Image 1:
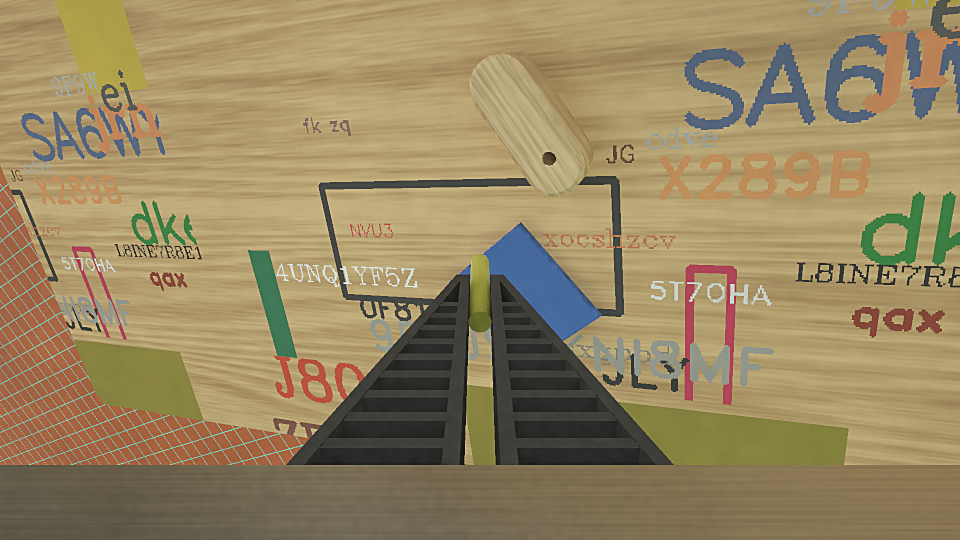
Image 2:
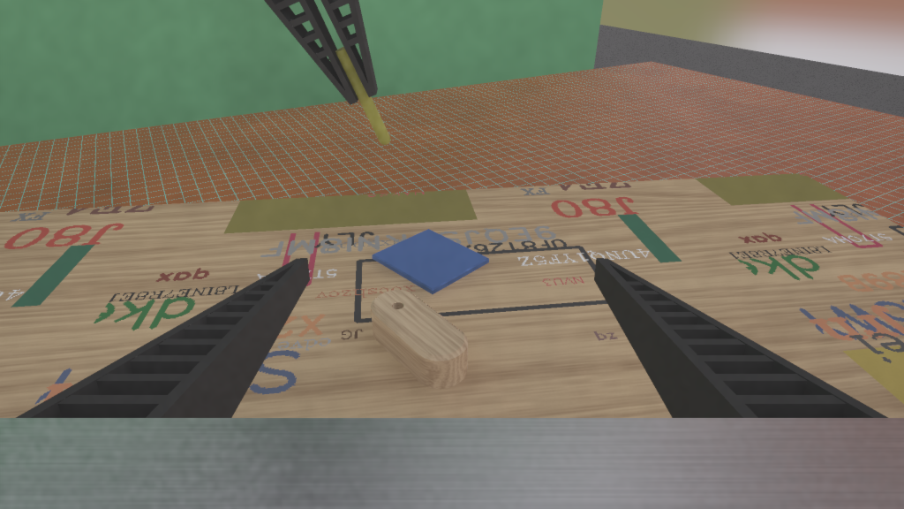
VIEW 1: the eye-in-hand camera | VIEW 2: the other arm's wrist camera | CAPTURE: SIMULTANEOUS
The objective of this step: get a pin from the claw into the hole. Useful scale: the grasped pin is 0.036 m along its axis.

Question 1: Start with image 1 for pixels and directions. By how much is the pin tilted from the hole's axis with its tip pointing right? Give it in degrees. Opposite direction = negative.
-21
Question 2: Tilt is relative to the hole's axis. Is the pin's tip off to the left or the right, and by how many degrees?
The left, 21°
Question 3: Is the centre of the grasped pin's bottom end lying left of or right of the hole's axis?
Right
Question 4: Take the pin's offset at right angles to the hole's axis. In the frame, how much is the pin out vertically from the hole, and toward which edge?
8.2 mm, toward the bottom edge
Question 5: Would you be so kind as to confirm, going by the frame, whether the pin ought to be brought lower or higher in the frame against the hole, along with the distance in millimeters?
Higher, 8.2 mm
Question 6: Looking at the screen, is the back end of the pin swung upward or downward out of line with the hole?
upward
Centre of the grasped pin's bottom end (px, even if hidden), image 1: x=479, y=260
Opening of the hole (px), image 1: x=548, y=158
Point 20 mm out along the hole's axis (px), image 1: x=531, y=174
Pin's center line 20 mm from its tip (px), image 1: x=479, y=290
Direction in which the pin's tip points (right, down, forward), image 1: [0.00, -0.34, 0.94]
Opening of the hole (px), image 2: x=397, y=305
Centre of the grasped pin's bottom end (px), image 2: x=387, y=143
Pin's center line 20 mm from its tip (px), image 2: x=362, y=93
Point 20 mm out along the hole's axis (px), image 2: x=395, y=265
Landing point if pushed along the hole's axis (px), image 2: x=395, y=294
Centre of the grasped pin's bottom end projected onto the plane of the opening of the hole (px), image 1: x=552, y=183
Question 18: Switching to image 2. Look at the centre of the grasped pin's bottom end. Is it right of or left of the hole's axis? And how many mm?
0.6 mm left
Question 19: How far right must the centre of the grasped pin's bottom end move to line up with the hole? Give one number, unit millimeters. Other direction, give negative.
0.6
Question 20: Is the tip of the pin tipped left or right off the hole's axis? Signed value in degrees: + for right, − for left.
21
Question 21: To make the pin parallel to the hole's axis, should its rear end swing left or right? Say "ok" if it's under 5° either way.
Right
